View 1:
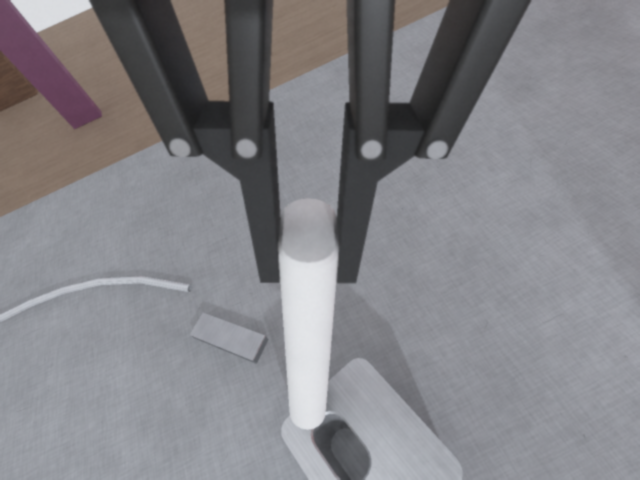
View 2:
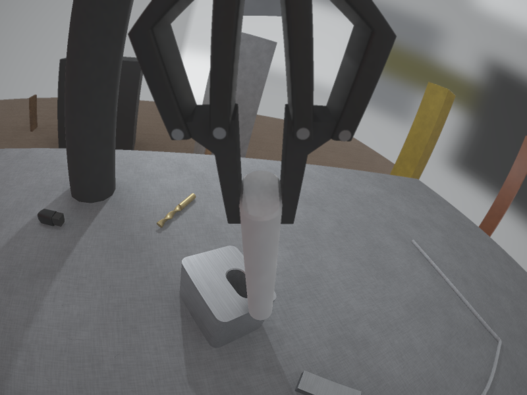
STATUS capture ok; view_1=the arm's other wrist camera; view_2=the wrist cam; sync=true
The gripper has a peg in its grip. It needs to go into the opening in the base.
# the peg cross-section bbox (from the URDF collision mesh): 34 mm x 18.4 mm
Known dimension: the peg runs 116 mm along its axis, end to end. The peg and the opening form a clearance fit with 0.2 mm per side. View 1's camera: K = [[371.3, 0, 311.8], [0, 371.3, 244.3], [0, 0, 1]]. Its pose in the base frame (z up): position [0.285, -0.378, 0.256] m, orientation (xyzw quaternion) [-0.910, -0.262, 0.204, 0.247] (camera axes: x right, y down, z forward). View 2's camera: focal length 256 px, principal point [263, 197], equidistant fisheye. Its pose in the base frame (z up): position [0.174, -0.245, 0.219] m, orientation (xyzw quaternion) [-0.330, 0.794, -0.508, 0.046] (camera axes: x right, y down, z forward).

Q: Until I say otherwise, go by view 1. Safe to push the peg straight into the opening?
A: No. Tilt the peg's tail end 14° to the left and 13° toward the bottom of the picture, pivoting on its leading end. Roll it 36° anticlockwise, as seen from its tail end. Move the peg 15 mm to the right and 23 mm toward the bottom of the picture. Then slide it straight in.
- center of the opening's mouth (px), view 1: [339, 446]
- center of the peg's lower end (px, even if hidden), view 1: [307, 396]
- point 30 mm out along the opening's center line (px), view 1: [327, 437]
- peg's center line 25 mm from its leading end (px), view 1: [307, 372]
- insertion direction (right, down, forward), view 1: [0.24, 0.56, 0.79]
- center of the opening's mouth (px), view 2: [241, 282]
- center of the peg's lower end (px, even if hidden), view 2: [260, 301]
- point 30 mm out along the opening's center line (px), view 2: [249, 259]
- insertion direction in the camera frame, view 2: [-0.26, 0.84, 0.48]
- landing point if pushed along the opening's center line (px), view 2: [258, 306]
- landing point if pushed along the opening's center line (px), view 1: [311, 399]
